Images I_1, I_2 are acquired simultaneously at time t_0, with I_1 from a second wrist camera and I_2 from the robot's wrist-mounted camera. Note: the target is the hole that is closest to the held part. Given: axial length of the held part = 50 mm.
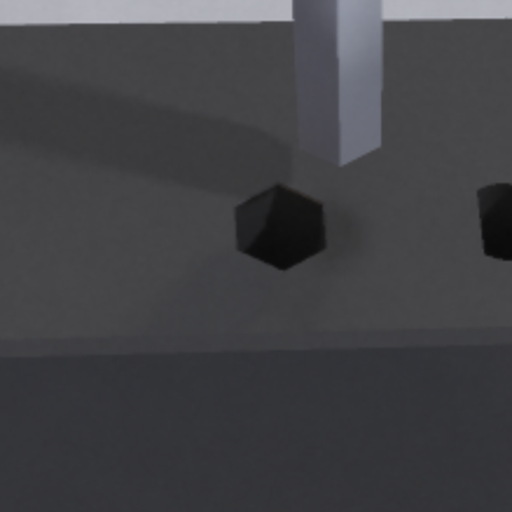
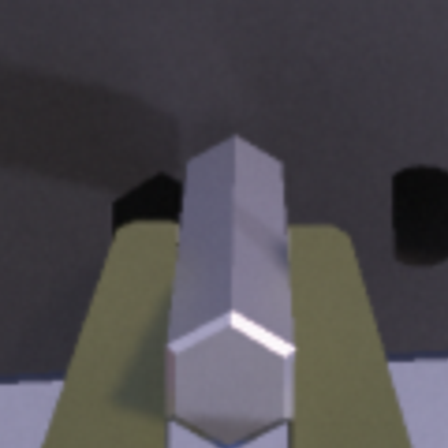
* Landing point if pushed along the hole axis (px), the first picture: [334, 183]
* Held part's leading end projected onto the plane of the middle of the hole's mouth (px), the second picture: [227, 170]
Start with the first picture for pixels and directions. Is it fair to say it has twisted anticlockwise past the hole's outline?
No
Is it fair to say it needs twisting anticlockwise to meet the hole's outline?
Yes
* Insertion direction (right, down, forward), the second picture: [-0.10, -0.17, 0.98]
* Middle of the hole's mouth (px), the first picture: [280, 226]
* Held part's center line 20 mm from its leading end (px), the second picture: [232, 252]
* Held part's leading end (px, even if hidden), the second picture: [234, 187]
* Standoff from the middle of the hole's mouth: 5.6 mm
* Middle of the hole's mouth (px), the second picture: [163, 229]
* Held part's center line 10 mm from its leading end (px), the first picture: [337, 28]
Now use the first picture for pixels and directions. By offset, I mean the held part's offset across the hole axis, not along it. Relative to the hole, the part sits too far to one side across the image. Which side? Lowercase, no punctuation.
right
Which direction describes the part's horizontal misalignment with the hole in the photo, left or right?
Right
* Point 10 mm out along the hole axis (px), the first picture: [285, 134]
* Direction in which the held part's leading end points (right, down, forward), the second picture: [-0.02, -0.15, 0.99]
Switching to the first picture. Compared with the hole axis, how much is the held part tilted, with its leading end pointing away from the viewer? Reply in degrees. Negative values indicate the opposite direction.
-1
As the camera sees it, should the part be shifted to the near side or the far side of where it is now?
the near side
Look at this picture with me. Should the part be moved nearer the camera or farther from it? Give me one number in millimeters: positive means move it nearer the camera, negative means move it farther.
+4.4 mm
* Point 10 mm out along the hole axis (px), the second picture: [171, 264]
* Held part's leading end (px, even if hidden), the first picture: [339, 132]
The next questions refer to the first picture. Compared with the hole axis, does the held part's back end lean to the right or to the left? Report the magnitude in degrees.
Left, 5°
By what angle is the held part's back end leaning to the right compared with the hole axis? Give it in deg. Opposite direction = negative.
-5
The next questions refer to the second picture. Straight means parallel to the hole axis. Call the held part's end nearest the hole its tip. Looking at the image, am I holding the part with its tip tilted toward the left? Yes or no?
No
